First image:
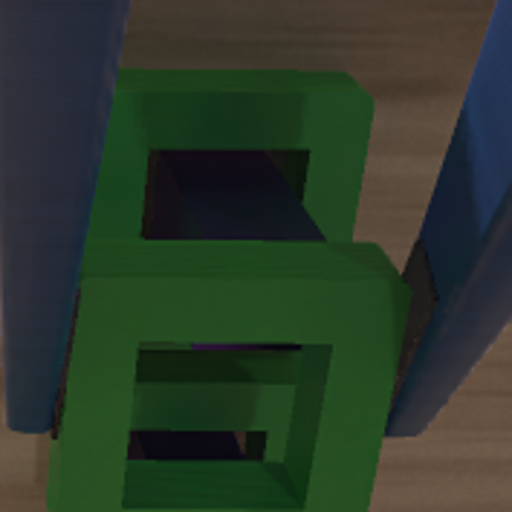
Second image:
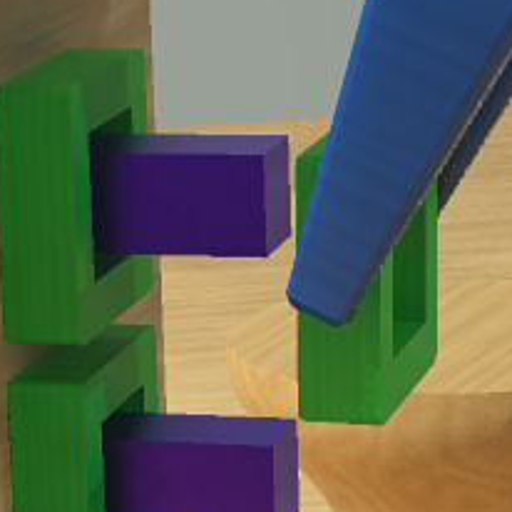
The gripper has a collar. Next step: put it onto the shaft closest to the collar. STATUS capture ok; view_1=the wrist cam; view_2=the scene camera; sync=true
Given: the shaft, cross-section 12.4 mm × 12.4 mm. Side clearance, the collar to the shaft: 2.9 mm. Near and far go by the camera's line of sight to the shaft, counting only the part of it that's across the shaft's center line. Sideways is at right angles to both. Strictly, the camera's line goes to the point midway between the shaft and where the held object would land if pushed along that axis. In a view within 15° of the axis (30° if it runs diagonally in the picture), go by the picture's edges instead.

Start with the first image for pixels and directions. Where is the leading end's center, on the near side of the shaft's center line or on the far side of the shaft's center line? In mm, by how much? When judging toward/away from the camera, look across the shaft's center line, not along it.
2.7 mm to the far side

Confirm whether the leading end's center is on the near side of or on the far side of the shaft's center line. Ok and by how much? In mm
2.7 mm to the far side

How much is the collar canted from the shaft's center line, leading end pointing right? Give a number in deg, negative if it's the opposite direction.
1

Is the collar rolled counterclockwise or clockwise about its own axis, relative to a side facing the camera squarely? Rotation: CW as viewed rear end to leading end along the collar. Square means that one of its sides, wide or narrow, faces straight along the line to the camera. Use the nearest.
Clockwise
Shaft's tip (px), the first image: (258, 295)
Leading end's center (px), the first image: (206, 383)
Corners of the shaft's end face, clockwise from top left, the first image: (205, 238), (327, 239), (309, 350), (192, 350)
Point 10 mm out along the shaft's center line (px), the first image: (280, 335)
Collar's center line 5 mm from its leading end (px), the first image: (215, 405)
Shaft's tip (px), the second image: (277, 195)
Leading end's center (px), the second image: (328, 261)
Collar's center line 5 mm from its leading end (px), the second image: (370, 263)
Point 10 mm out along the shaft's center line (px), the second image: (359, 197)
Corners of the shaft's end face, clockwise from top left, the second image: (263, 154), (288, 135), (291, 235), (266, 257)
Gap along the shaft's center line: 7.4 mm
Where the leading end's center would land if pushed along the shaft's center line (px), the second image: (267, 260)
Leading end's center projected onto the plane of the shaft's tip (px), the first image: (193, 352)

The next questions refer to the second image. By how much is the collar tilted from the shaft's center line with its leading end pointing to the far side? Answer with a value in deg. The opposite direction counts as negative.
0

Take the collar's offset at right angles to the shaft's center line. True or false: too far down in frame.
True

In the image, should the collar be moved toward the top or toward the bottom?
Top
